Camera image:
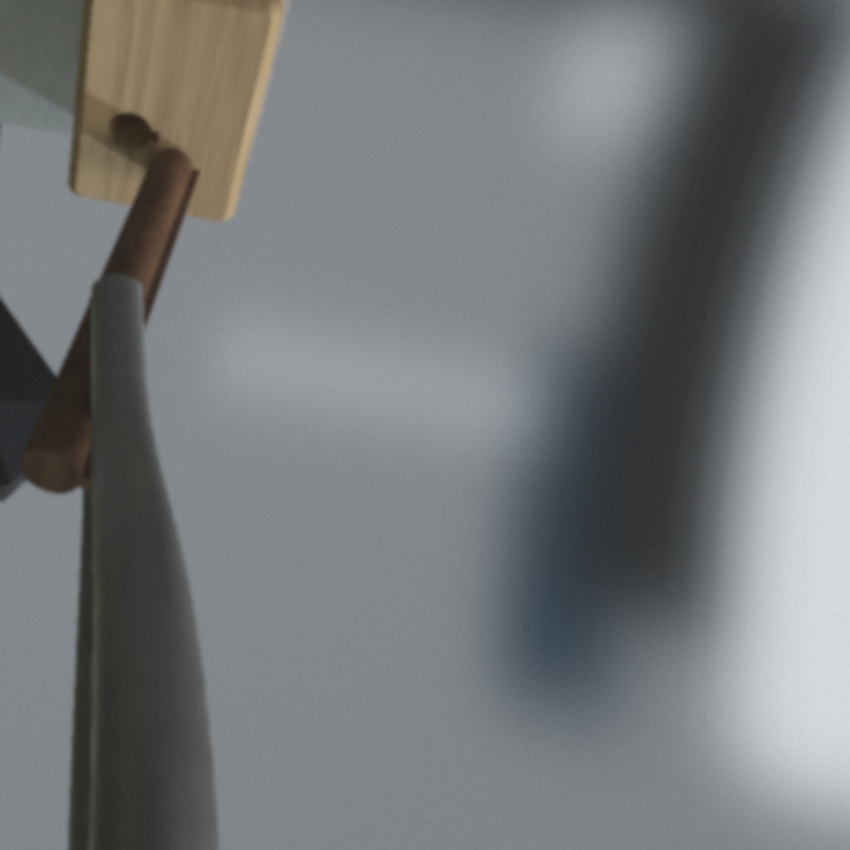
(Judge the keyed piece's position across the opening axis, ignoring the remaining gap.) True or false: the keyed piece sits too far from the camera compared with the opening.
True

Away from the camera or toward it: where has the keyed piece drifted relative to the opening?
Away from it

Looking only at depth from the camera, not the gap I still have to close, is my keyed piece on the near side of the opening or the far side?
It's on the far side.

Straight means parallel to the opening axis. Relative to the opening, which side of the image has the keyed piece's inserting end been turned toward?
Right

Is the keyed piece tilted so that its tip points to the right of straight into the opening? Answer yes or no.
yes

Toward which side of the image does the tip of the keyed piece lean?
Right

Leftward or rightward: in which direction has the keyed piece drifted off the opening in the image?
Rightward

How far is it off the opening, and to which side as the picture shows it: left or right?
8.5 mm to the right

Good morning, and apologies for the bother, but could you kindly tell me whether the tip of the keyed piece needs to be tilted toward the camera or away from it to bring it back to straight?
Toward

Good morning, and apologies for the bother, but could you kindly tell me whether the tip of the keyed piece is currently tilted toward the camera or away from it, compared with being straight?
Away
